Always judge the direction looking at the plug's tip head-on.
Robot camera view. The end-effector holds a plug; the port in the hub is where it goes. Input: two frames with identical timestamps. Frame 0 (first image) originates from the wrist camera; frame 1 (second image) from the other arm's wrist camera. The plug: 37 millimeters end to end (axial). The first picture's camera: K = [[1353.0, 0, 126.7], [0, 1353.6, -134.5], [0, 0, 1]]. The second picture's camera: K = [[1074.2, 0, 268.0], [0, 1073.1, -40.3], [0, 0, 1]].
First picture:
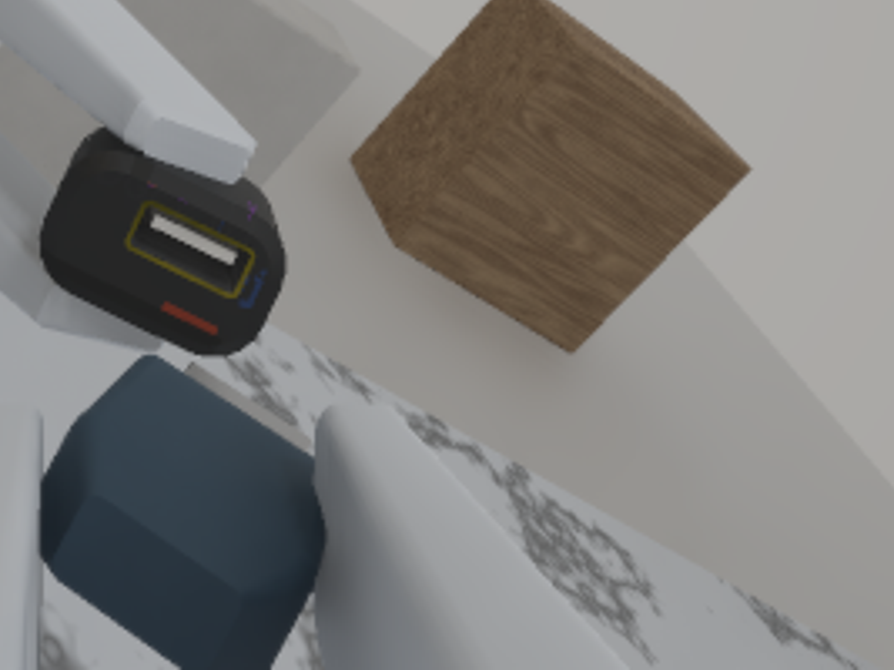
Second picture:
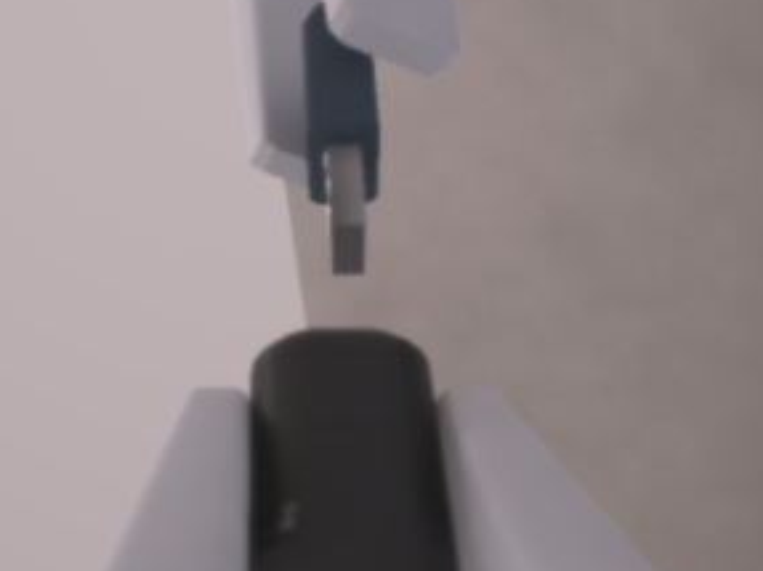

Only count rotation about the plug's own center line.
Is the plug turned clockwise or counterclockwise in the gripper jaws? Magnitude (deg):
29 deg counterclockwise
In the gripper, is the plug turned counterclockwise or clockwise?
counterclockwise
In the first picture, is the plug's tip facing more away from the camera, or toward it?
away
